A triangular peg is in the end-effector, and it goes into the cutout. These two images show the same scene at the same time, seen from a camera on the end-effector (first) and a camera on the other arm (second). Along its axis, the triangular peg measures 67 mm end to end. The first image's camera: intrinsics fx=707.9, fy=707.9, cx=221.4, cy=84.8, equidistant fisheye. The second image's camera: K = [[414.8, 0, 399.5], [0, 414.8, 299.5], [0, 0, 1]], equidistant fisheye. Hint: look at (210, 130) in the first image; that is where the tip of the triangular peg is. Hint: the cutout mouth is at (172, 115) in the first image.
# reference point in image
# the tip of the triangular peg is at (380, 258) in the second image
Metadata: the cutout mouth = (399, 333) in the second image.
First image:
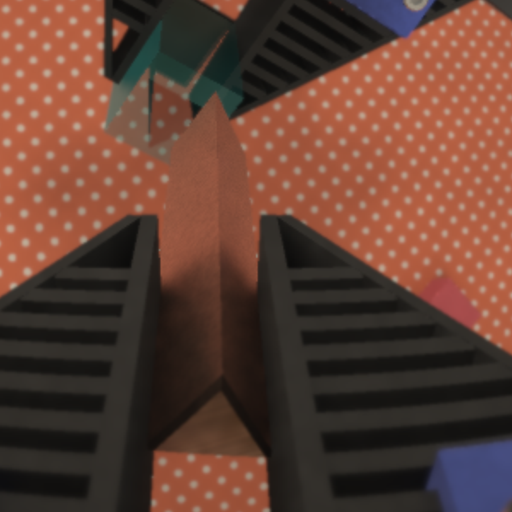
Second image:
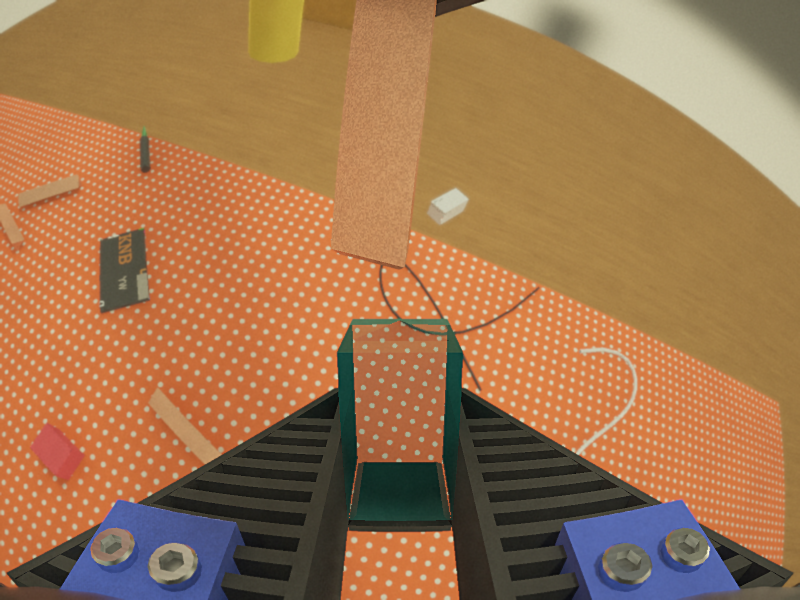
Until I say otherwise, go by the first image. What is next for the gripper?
Tilt the triangular peg's rear end 9° away from the viewer, pivoting on its tip. Turn it 33° anticlockwise, as seen from its rear end. Shift the triangular peg 0.69 cm to the left and 0.58 cm away from the viewer. Then guide it straight in.

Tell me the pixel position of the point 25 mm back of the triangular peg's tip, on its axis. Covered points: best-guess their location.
(211, 205)

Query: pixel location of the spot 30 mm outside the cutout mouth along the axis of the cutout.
(168, 219)

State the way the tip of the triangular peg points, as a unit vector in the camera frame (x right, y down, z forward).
[-0.02, -0.36, 0.93]

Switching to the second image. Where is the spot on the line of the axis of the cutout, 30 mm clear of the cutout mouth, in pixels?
(399, 154)

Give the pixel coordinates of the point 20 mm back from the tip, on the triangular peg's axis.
(395, 119)

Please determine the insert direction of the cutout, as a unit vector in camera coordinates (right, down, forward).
[0.00, 0.98, 0.19]

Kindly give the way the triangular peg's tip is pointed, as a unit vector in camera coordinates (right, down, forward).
[-0.11, 0.94, 0.31]

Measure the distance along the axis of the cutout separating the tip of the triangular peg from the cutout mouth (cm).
1.35

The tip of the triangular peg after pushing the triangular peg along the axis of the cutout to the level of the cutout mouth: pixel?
(381, 348)

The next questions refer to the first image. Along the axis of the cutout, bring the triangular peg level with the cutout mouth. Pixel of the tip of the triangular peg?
(209, 89)

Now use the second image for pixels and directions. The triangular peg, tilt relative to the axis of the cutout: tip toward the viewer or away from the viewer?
Away

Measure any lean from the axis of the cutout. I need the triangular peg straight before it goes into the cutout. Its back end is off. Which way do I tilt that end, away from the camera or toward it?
Away from the camera.
